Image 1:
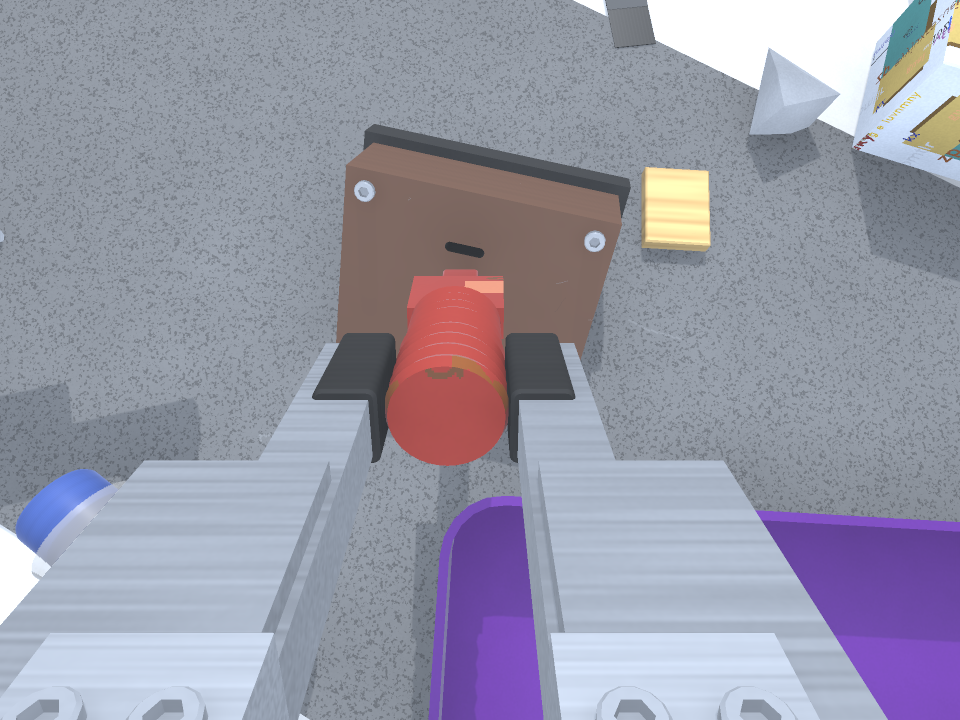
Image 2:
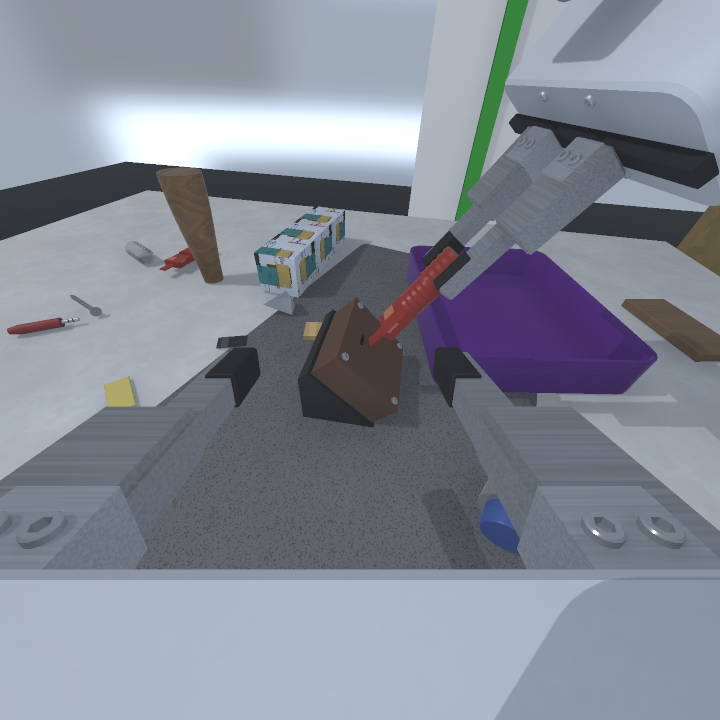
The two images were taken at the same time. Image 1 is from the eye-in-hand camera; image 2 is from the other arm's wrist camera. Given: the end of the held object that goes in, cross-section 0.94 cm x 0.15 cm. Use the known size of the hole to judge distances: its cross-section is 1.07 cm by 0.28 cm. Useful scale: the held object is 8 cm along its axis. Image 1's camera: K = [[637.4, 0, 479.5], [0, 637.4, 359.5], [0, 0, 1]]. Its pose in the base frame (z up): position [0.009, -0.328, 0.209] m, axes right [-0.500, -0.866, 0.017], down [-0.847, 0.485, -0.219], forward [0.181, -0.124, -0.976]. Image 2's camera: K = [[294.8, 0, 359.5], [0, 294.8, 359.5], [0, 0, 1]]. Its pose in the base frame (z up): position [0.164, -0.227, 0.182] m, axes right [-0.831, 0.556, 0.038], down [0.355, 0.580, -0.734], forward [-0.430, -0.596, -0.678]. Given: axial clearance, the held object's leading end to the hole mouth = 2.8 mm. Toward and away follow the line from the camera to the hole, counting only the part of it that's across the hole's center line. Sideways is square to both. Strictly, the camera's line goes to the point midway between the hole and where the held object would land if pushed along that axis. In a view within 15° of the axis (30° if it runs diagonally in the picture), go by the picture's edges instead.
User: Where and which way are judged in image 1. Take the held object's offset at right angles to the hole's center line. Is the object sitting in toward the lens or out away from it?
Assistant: out

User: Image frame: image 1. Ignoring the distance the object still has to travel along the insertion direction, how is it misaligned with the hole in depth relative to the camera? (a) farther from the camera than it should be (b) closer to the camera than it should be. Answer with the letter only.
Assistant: a

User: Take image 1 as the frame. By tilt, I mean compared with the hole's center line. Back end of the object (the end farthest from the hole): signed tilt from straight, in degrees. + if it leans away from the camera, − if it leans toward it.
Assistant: -10.3°

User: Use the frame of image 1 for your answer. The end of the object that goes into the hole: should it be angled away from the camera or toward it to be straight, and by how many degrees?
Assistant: Toward the camera, 10.3°

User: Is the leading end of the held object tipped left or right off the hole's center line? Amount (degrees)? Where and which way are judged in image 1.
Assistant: Left, 4.7°

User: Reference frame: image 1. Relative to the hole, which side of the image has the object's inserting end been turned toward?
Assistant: Left

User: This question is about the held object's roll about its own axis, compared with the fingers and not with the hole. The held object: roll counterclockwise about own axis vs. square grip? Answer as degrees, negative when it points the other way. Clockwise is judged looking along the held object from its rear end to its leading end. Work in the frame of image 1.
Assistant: 0.0

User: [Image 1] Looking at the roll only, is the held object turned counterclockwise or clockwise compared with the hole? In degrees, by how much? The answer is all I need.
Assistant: Counterclockwise, 10.4°

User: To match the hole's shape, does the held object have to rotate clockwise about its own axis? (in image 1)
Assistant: Yes
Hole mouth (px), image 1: (464, 249)
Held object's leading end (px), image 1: (460, 272)
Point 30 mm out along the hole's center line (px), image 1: (442, 299)
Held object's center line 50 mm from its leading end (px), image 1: (453, 343)
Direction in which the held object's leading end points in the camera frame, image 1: [0.00, -0.41, 0.91]
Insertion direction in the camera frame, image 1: [0.15, -0.52, 0.84]
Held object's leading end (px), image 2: (370, 342)
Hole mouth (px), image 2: (362, 340)
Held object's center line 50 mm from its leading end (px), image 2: (421, 293)
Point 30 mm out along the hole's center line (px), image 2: (395, 319)
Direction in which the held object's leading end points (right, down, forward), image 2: [-0.63, 0.59, 0.51]
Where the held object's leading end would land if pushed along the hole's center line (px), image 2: (367, 344)
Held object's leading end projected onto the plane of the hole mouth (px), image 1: (462, 267)

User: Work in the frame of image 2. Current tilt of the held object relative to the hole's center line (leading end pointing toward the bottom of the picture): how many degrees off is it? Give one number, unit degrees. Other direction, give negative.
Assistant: +11.2
